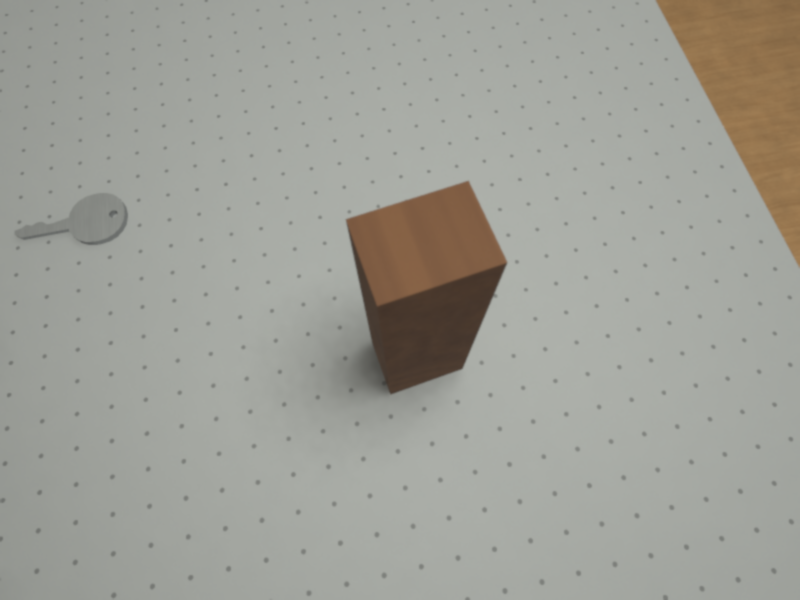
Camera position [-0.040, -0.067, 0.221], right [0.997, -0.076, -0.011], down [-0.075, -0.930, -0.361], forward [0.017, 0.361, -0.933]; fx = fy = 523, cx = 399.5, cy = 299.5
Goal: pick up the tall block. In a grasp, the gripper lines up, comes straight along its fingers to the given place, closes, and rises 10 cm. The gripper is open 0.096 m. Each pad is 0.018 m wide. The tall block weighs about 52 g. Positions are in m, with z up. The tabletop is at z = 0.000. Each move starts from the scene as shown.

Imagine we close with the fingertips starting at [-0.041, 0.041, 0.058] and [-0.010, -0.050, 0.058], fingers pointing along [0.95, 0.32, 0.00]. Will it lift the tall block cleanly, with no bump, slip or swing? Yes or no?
Yes

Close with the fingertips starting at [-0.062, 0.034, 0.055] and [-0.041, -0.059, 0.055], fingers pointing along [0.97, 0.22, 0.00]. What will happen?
The fingers miss it, and close on air.

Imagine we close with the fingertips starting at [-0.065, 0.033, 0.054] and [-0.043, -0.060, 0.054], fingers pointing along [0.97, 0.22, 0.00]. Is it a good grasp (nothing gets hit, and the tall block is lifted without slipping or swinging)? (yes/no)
no

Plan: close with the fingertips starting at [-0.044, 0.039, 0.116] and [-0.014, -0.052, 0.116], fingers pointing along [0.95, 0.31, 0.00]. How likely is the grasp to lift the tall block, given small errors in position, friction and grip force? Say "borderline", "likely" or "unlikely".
borderline
